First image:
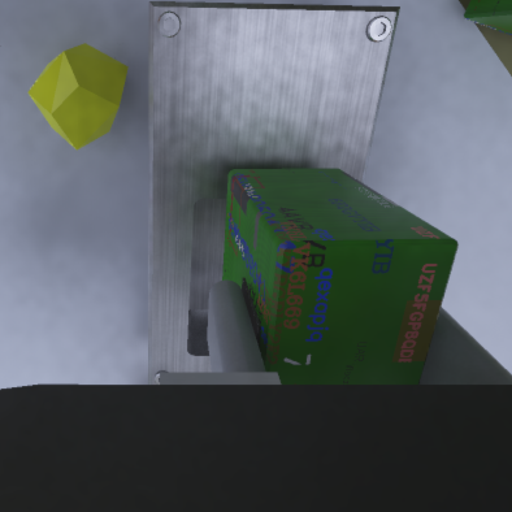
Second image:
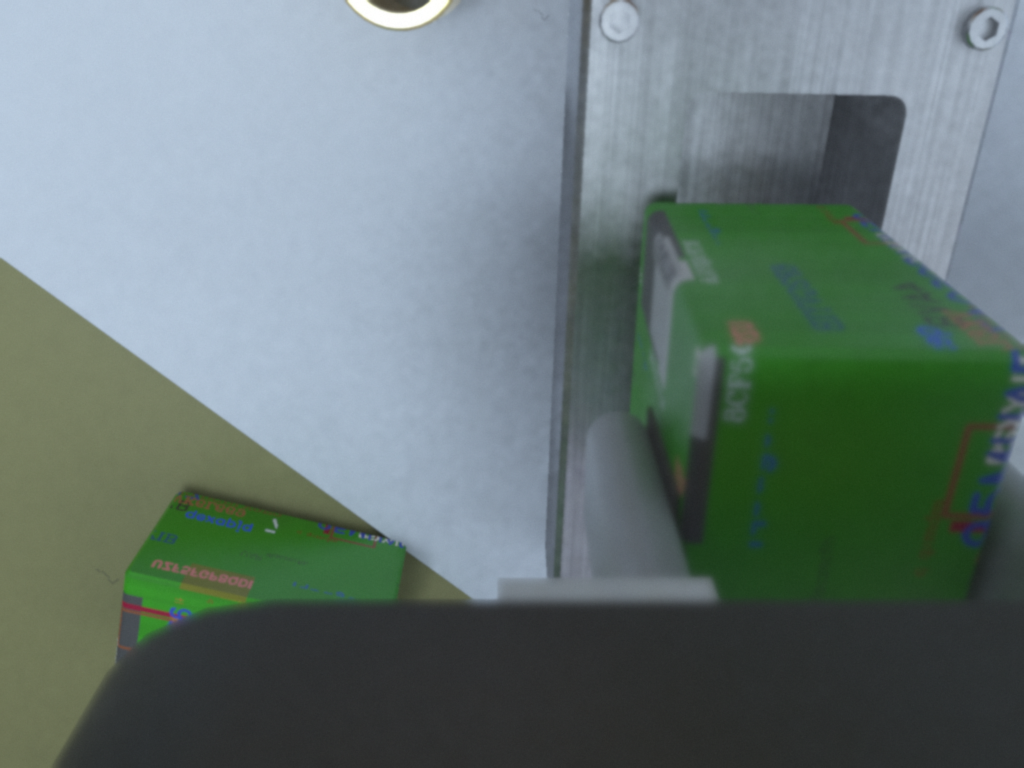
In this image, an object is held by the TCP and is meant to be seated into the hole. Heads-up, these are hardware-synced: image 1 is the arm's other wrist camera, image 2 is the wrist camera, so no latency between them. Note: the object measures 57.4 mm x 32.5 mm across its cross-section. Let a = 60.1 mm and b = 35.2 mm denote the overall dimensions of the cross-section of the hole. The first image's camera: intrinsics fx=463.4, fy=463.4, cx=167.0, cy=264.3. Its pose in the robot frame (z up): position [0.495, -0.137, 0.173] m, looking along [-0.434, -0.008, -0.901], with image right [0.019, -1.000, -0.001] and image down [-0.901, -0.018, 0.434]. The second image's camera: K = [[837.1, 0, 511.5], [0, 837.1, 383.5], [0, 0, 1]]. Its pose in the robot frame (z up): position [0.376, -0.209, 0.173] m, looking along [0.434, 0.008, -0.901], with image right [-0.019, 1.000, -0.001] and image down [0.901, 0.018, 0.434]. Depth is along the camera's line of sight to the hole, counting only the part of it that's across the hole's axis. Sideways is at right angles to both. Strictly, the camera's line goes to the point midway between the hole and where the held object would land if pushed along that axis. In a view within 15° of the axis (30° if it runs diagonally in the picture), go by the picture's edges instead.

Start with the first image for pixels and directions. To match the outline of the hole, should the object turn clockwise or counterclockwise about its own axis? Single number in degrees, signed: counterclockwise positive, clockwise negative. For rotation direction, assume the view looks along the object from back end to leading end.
-1

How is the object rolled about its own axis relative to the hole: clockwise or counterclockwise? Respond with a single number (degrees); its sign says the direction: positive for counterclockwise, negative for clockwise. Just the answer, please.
1

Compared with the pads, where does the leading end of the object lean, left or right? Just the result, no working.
Left

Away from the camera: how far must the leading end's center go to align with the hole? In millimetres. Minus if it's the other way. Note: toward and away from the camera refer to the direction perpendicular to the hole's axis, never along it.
9.2

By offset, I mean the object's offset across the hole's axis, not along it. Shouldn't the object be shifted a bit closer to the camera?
No

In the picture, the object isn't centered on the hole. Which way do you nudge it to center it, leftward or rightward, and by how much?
Leftward, 12.7 mm

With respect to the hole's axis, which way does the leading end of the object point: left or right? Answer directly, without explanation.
Left

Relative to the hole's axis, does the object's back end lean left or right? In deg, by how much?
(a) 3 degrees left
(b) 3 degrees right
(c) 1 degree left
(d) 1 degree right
b
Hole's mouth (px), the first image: (241,284)
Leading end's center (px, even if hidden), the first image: (275,260)
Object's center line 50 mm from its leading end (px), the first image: (335,357)
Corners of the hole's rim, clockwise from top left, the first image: (193,198), (306,200), (282,357), (186,355)
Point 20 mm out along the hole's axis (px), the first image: (251,315)
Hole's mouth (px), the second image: (770,275)
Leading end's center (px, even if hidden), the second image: (728,369)
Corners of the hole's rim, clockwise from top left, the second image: (688,91), (910,95), (838,429), (652,426)
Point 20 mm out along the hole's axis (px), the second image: (806,317)
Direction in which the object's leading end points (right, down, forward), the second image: [0.04, -0.45, 0.89]
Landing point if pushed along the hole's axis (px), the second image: (715,347)
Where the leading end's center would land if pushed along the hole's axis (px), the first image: (269,248)
